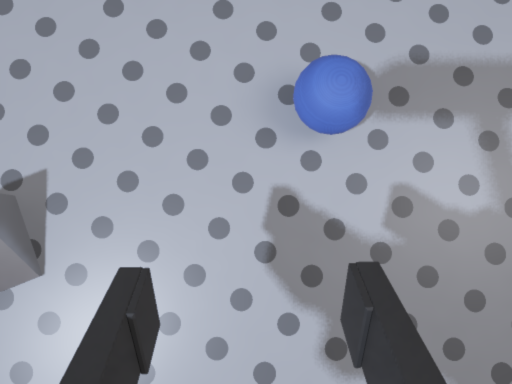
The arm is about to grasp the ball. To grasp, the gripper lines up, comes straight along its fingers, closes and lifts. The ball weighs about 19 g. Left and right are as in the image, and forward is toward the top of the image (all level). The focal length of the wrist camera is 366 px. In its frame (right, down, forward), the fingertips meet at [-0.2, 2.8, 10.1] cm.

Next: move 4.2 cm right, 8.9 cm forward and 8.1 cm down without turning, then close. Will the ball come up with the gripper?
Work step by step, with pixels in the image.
Open fingertips: [280, 92] and [380, 91]
Their height above the table: 1.4 cm
Way in: clear.
The fingers overlap it by 2.6 cm from their tips.
Width at the pads: 3.8 cm
Once gripped, the pads press on it head-on.
Weight: about 19 g
Center of mass: [332, 95]
The pads can hold that.
Answer: Yes

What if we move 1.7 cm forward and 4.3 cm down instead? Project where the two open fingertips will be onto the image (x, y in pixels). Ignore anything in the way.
[184, 231] and [314, 229]

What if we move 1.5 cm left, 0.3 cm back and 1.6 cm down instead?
[120, 295] and [283, 291]

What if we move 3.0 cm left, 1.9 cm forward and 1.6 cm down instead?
[77, 226] and [238, 223]
